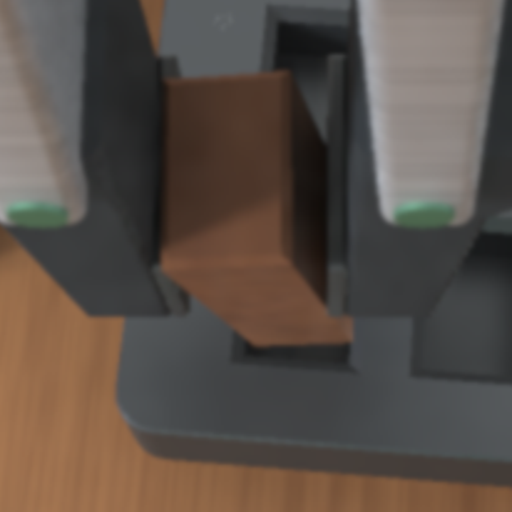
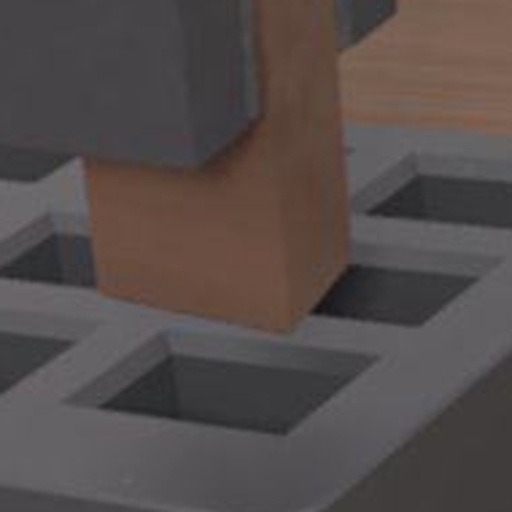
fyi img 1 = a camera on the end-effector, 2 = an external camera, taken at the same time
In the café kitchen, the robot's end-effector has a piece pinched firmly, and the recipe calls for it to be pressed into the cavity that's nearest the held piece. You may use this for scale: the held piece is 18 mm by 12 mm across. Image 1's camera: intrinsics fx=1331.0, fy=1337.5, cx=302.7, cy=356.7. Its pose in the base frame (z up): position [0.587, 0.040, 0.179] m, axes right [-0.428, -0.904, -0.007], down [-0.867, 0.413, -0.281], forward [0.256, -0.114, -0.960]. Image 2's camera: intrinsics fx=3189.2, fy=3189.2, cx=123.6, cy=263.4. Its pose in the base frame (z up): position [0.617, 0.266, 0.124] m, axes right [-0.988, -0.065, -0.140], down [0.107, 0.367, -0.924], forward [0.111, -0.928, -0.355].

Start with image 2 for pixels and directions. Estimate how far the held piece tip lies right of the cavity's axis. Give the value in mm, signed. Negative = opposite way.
1.6
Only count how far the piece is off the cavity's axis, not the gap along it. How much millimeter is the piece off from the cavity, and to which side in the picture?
1.6 mm to the right
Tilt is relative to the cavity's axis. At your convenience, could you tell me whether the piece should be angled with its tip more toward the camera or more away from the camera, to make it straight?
Toward
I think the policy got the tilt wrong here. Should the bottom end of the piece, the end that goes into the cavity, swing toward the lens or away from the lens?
toward
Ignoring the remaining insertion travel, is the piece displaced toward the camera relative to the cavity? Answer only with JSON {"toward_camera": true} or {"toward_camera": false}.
{"toward_camera": true}
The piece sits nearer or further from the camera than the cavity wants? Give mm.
Nearer, 0.6 mm.
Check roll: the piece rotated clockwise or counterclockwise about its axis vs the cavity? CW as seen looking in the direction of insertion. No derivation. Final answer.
counterclockwise
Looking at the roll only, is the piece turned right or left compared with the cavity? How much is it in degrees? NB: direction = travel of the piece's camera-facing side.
right, 4 deg
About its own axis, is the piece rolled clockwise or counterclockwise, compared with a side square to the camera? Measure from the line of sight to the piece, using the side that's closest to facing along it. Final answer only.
clockwise
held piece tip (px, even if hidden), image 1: (304, 272)
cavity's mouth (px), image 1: (302, 283)
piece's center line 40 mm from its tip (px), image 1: (234, 181)
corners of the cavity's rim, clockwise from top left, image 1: (257, 209), (360, 217), (349, 360), (243, 352)
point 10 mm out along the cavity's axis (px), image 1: (302, 256)
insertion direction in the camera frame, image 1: [0.01, 0.28, 0.96]
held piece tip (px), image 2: (226, 284)
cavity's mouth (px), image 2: (221, 379)
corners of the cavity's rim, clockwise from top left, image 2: (83, 398), (169, 337), (359, 361), (277, 426)
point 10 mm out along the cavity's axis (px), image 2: (206, 271)
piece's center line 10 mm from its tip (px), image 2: (216, 183)
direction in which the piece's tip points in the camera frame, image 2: [0.10, 0.84, 0.54]
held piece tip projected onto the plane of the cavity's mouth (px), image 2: (239, 380)
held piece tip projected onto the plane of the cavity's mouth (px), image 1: (304, 296)
